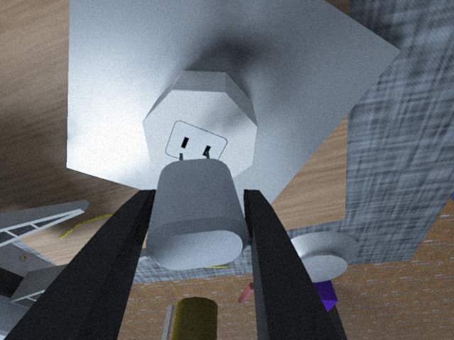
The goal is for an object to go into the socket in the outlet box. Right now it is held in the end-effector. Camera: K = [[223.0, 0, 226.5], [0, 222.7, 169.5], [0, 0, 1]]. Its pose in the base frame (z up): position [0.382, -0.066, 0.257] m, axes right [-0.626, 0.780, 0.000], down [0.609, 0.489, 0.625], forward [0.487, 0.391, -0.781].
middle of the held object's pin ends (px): (194, 157)
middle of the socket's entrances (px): (195, 146)
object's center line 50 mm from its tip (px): (198, 232)
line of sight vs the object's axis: 28°
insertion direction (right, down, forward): [0.00, -0.62, 0.78]
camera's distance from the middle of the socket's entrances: 12.5 cm
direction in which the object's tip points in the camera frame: [-0.14, -0.52, 0.84]
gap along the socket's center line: 1.29 cm
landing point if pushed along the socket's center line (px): (197, 143)
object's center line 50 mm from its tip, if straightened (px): (177, 246)
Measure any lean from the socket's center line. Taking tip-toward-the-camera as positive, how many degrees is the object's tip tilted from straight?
-9 degrees
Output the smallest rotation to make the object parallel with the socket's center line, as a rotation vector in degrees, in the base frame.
[2, 11, 0]
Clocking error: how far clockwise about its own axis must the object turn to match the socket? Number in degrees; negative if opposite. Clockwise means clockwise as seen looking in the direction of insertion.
25
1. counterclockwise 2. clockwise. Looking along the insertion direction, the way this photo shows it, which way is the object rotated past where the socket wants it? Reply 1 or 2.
1
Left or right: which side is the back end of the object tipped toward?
Right
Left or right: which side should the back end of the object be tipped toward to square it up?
Left
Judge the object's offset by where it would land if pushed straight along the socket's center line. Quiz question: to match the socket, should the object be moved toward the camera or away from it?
Away from it
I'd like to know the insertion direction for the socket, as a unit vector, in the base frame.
[0.00, 0.00, -1.00]
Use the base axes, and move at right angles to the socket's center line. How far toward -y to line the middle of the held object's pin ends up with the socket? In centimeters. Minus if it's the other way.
-0.06
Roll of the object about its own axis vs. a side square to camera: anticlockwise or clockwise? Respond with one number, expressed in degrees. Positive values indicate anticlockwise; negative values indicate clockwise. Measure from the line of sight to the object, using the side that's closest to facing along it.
2
